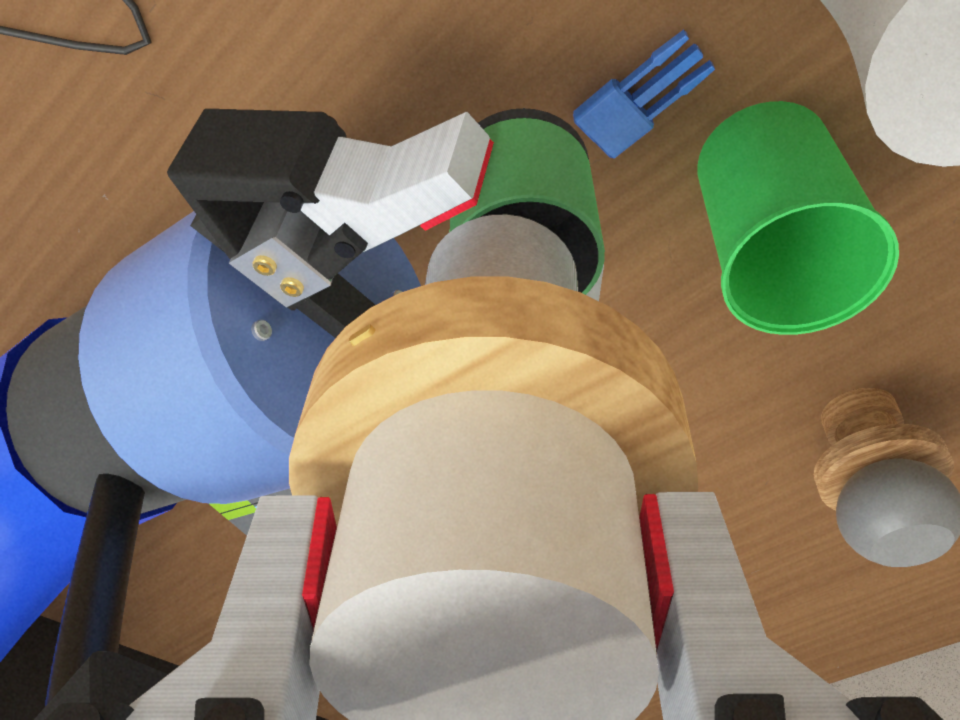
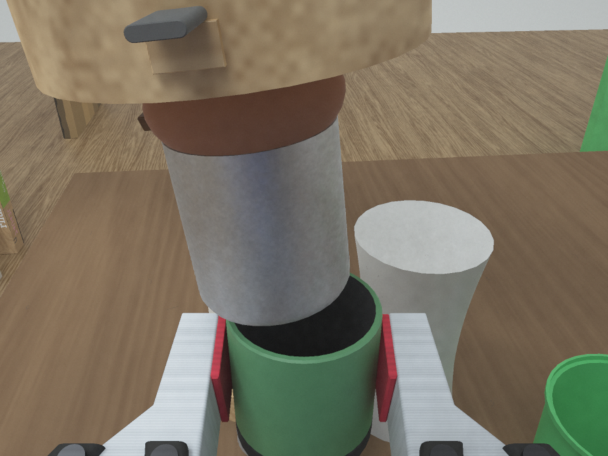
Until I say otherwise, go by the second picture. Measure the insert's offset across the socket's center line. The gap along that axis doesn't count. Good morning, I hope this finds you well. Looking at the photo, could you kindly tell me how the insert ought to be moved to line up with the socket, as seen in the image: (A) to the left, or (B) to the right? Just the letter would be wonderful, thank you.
B

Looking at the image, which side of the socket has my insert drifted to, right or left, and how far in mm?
Left, 5.6 mm

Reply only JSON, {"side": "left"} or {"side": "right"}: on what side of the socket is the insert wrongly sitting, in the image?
{"side": "left"}

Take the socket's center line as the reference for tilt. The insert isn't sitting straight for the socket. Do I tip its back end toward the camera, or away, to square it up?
Toward

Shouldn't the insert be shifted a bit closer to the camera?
No

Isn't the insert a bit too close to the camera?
Yes

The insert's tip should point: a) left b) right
a

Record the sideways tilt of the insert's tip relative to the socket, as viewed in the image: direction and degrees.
Right, 6.2°
